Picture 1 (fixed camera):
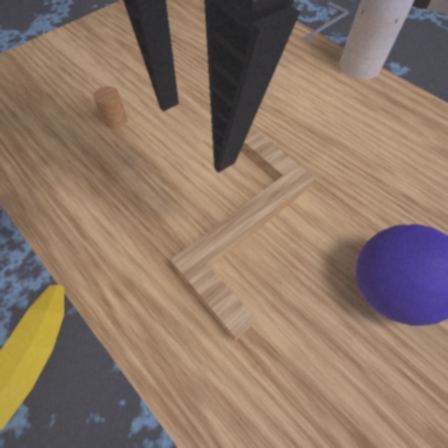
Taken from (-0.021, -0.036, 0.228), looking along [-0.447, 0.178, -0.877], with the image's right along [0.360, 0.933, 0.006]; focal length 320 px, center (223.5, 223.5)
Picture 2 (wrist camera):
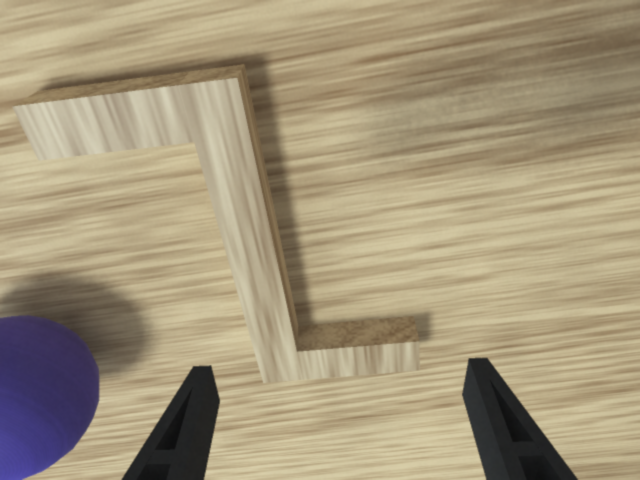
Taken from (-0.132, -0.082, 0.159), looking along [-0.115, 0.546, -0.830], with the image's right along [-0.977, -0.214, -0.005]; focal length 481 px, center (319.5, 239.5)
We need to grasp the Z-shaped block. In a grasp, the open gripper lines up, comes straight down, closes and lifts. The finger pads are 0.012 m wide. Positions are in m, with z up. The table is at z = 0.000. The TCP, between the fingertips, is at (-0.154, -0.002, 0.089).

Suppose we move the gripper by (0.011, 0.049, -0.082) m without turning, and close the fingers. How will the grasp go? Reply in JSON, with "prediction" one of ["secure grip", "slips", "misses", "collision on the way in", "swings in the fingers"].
{"prediction": "secure grip"}

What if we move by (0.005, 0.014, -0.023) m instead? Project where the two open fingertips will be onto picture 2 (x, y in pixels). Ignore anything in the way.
(208, 348) and (407, 342)

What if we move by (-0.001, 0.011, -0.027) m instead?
(233, 332) and (428, 326)
